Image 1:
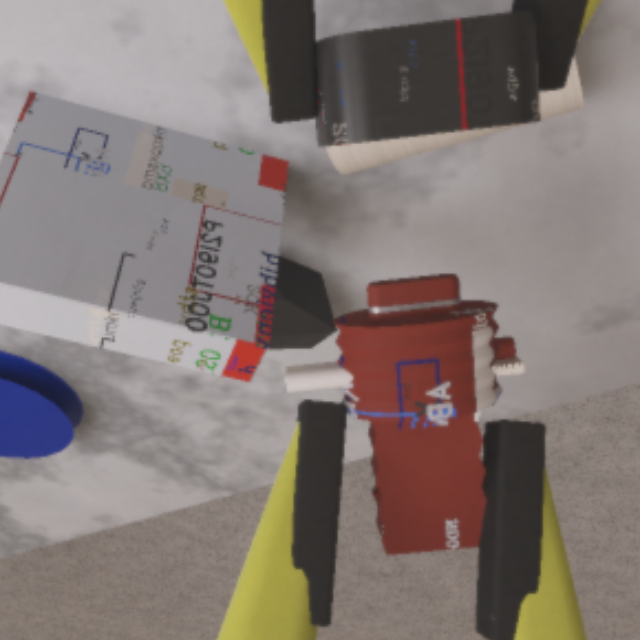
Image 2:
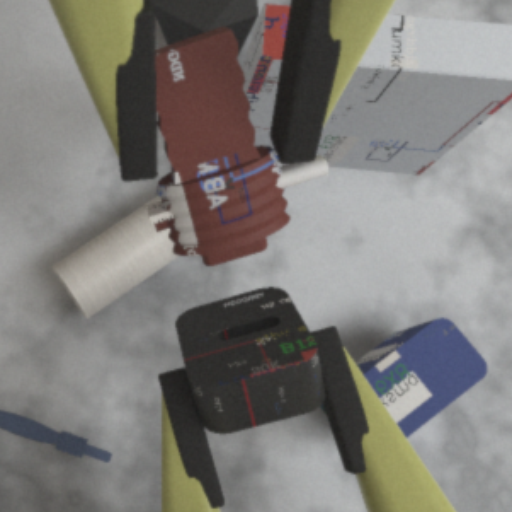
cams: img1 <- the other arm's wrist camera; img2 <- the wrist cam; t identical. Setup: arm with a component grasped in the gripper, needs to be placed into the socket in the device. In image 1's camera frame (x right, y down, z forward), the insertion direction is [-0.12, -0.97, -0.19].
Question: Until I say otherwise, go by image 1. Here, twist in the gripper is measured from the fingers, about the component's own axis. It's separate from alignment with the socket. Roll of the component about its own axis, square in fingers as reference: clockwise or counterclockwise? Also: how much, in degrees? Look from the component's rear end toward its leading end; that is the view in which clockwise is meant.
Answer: Clockwise, 1°
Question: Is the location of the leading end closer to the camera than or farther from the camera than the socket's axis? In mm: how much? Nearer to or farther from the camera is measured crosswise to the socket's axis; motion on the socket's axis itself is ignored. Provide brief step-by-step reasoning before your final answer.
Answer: Image 1: leading end at (412, 279), socket at (401, 136)
Image 2: leading end at (235, 255), socket at (248, 328)
Let g be the gap along the axis, d the offset away from image 1's camera, and s the offset to the right in image 1
s ≈ 0.0 mm
In image 1 it looks 24.6 mm out along the axis: 1.0 g - 0.01 d = 24.6
In image 2 it looks 18.0 mm out along the axis: 0.82 g + 0.56 d - 0.14 s = 18.0
Solving: g = 24.6 mm, d = -3.8 mm
So: Closer, 3.8 mm
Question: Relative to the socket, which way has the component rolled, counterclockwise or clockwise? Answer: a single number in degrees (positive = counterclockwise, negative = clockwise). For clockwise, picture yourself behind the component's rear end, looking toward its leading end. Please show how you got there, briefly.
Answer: Across its leading end, its midline runs from (369, 284) to (455, 274)
Matched to the socket, that would run from (369, 284) to (455, 274)
So it's rolled about 0°
So: 0
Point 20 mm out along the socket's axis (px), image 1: (410, 250)
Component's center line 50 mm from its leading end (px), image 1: (431, 537)
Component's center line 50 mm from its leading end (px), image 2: (185, 45)
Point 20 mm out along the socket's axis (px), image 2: (233, 265)
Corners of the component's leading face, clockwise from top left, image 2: (204, 261), (264, 243), (267, 249), (207, 268)
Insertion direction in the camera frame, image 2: [0.30, 0.81, 0.50]
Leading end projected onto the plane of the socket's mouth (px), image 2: (254, 335)
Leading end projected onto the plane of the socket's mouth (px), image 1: (401, 137)
